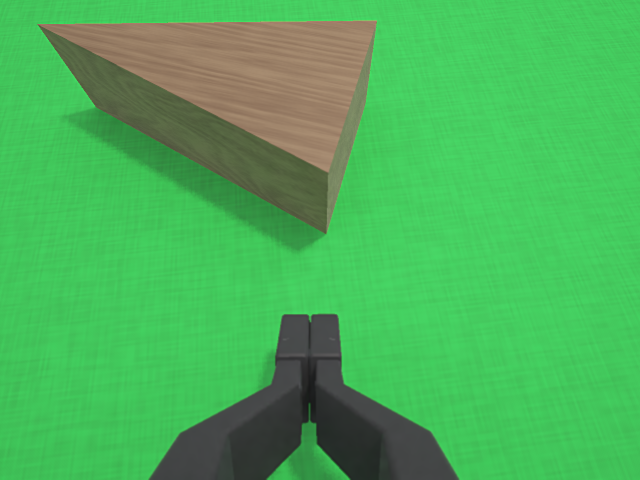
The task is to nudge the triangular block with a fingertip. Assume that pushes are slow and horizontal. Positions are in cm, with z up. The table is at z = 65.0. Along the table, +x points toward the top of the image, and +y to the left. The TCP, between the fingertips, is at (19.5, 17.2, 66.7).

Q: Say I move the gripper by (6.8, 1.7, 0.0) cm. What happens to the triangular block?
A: It slides, and turns counterclockwise by about 15° (seen from above).

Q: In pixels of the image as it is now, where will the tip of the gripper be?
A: (264, 152)
